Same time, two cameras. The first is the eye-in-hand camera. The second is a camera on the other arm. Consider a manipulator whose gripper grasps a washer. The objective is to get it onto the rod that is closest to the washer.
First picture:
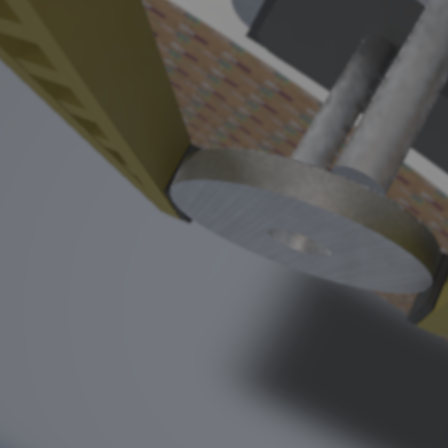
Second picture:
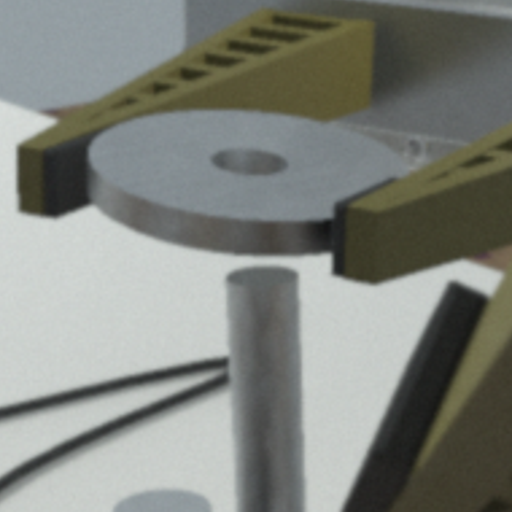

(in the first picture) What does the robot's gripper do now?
Swing the washer's back end 9 deg left, pivoting on its leading end. Move the washer 4.4 mm right and 2.6 mm away from the camera. Then slide it straight on.
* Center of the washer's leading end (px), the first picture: [309, 213]
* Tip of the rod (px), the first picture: [358, 182]
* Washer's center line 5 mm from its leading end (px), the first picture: [299, 242]
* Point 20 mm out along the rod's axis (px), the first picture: [301, 286]
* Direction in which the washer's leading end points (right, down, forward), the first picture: [0.33, -0.93, 0.13]
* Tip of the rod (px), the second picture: [262, 276]
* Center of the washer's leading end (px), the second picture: [246, 197]
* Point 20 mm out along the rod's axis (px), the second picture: [256, 128]
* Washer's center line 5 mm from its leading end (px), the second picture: [249, 161]
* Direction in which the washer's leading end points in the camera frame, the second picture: [-0.06, 0.87, 0.50]
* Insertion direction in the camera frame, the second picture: [0.06, 0.91, 0.41]
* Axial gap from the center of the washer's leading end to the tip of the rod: 9.6 mm
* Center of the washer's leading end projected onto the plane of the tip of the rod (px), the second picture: [249, 266]
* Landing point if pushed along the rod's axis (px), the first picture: [337, 164]
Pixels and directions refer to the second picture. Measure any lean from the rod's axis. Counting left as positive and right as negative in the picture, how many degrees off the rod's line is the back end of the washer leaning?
-7°
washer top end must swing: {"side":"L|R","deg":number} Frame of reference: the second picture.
{"side":"L","deg":7}
